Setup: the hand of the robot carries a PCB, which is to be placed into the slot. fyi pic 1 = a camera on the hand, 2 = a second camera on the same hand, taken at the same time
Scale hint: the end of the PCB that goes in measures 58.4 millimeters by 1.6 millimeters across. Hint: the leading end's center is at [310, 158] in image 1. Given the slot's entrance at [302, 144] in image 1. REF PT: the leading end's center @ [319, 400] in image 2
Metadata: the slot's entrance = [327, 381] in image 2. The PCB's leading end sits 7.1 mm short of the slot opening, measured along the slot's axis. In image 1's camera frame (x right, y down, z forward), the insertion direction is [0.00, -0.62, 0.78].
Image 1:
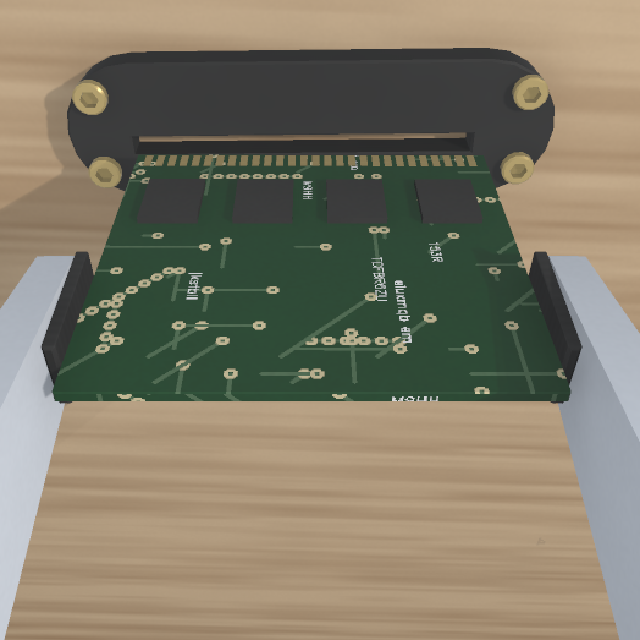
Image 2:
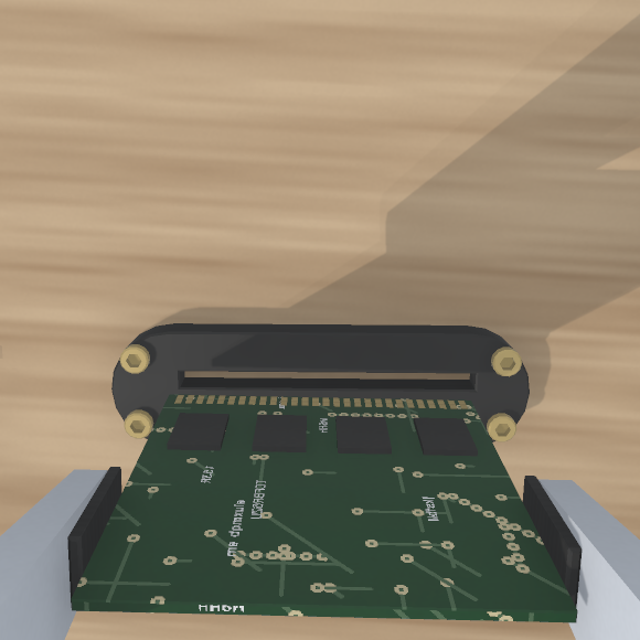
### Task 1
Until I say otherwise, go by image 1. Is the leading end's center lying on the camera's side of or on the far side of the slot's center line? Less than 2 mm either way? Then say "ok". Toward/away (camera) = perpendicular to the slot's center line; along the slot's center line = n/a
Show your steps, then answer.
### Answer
Image 1: leading end at [310, 158], slot at [302, 144]
Image 2: leading end at [319, 400], slot at [327, 381]
Let g be the gap along the axis, d the offset away from image 1's camera, and s the offset to the right in image 1
s ≈ 1.6 mm
In image 1 it looks 2.3 mm out along the axis: 0.46 g + 0.89 d - 0.01 s = 2.3
In image 2 it looks 3.7 mm out along the axis: 0.4 g - 0.91 d - 0.07 s = 3.7
Solving: g = 7.1 mm, d = -1.1 mm
So: ok
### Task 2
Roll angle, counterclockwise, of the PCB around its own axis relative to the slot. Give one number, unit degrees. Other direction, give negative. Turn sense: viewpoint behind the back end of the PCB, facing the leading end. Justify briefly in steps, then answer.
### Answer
Across its leading end, its midline runs from [144, 158] to [477, 158]
Matched to the slot, that would run from [144, 160] to [477, 156]
So it's rolled about 1° clockwise
So: -1
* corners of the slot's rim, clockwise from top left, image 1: [131, 137], [472, 133], [470, 151], [134, 155]
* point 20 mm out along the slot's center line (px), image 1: [301, 203]
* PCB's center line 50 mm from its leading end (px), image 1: [311, 361]
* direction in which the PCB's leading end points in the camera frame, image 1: [0.00, -0.62, 0.78]
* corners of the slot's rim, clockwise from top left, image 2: [179, 371], [476, 374], [475, 390], [180, 387]
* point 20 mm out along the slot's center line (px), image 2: [329, 427]
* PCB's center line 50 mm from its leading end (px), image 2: [322, 576]
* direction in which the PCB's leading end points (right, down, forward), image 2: [0.02, -0.23, 0.97]
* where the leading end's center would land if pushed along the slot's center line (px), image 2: [319, 385]
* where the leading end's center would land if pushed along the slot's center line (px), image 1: [310, 139]
